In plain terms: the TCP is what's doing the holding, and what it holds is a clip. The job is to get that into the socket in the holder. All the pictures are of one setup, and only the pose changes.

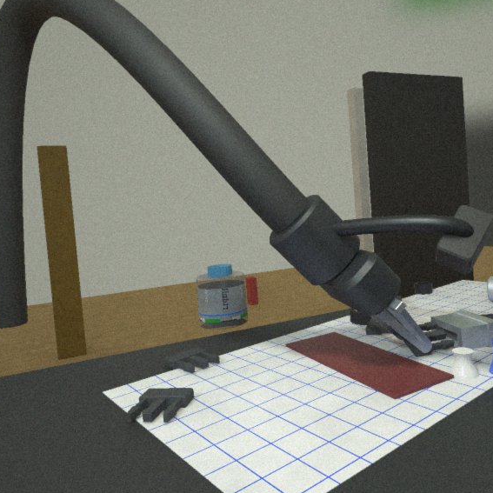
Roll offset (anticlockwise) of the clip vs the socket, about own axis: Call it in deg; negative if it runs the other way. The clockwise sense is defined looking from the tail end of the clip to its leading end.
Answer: -23
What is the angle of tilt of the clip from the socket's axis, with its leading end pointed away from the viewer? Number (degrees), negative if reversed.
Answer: 0
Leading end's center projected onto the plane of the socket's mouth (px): [447, 333]
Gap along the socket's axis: 3.0 mm

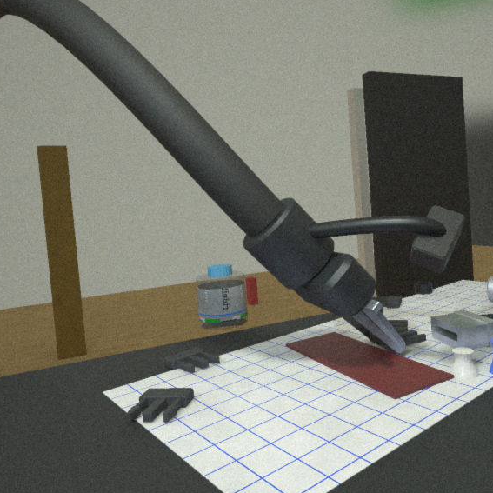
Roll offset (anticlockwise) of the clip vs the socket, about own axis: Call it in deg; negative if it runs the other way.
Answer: 0
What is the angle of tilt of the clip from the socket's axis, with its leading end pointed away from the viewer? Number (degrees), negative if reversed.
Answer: +5
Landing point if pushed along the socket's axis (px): [437, 329]
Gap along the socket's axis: 26.4 mm

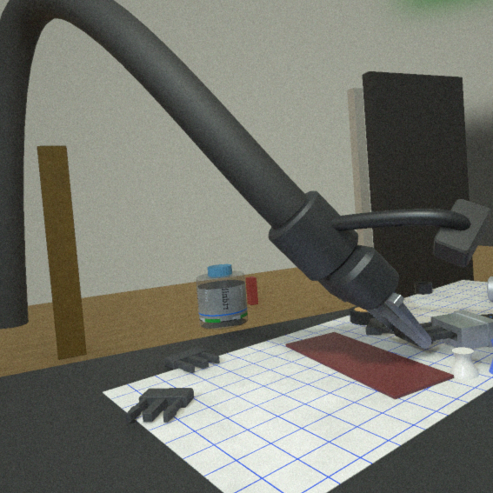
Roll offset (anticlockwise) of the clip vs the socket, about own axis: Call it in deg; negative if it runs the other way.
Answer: -3
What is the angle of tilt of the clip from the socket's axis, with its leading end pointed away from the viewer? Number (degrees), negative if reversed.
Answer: +7
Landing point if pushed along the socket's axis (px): [443, 328]
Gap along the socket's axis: 3.1 mm

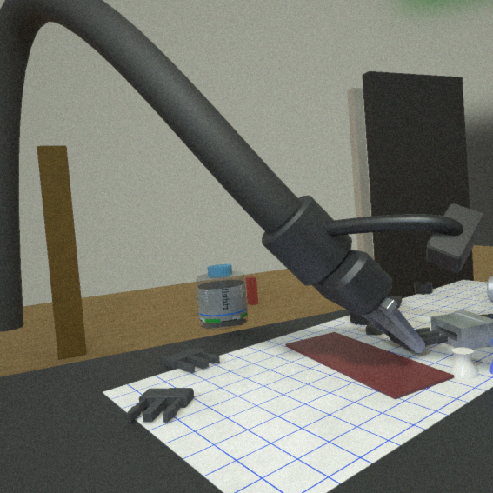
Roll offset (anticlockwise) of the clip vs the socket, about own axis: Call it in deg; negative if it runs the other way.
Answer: 0
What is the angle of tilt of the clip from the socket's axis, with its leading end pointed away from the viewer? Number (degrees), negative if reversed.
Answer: 0
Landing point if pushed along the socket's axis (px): [445, 332]
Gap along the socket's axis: 9.3 mm

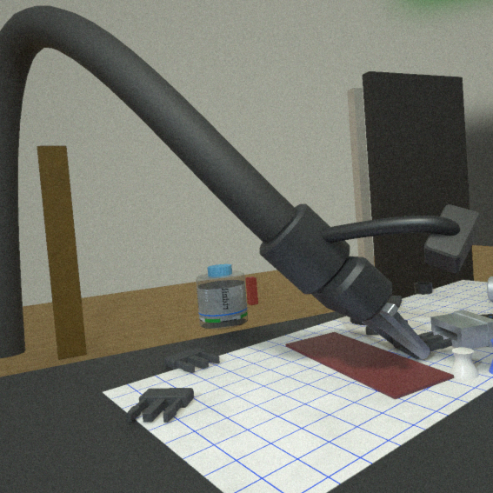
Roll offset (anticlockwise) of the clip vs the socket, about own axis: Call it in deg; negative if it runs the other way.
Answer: +1
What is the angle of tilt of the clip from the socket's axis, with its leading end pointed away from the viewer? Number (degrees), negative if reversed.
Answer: 0
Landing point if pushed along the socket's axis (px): [449, 336]
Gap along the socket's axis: 9.5 mm

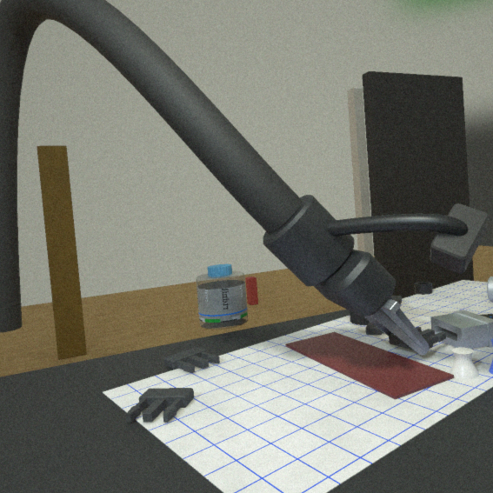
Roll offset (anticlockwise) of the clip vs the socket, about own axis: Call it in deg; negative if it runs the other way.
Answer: 0
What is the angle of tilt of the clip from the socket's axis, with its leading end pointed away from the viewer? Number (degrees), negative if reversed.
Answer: +20
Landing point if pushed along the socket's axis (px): [441, 330]
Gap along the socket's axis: 11.9 mm

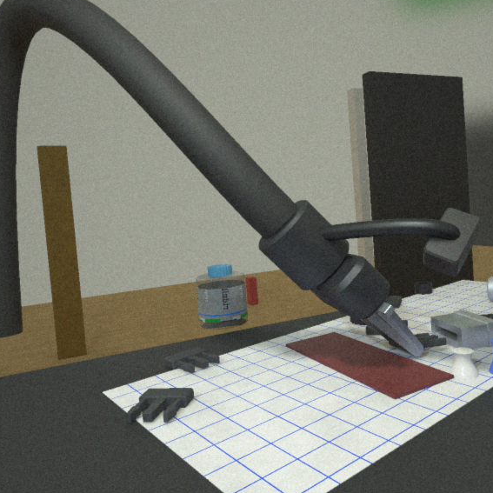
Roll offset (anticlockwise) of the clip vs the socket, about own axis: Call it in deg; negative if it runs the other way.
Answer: +5
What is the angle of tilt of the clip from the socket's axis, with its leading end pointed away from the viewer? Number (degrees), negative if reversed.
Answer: +1
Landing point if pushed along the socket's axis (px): [446, 336]
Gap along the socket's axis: 11.1 mm

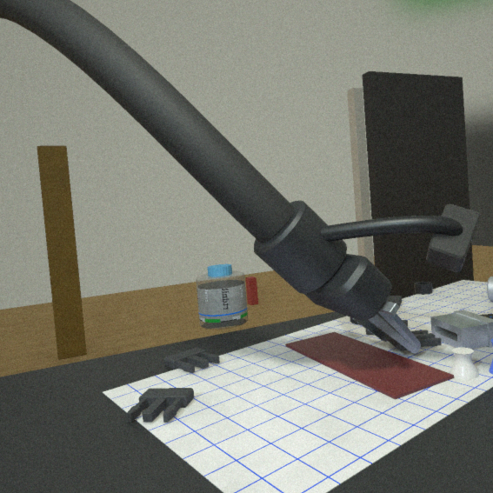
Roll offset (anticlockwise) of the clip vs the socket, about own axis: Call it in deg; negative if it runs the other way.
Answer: 0
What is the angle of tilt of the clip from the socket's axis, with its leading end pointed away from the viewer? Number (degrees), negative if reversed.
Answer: -7
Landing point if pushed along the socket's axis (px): [447, 334]
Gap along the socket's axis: 15.9 mm
